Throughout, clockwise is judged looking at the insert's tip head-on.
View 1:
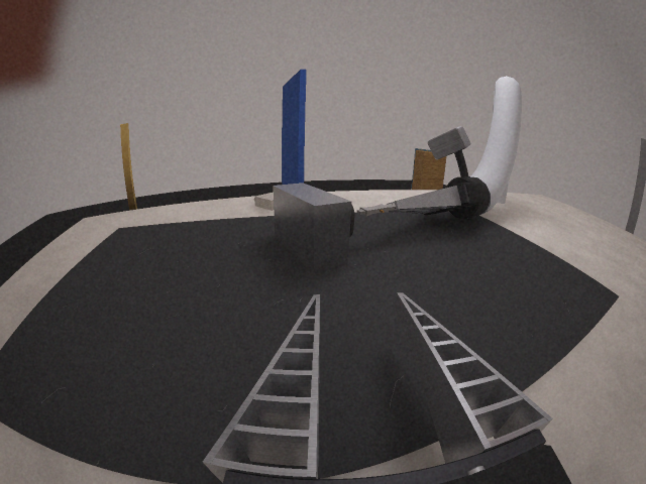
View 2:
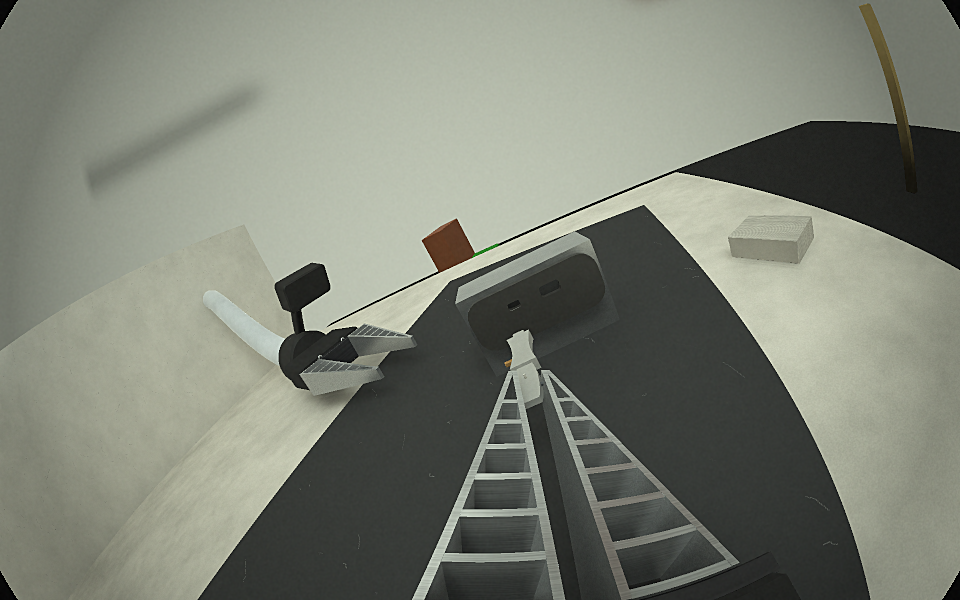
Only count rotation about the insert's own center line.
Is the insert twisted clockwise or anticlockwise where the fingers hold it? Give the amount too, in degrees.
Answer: clockwise, 28 degrees
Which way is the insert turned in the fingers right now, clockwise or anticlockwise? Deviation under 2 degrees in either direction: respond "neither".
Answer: clockwise
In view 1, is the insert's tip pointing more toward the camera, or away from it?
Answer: toward
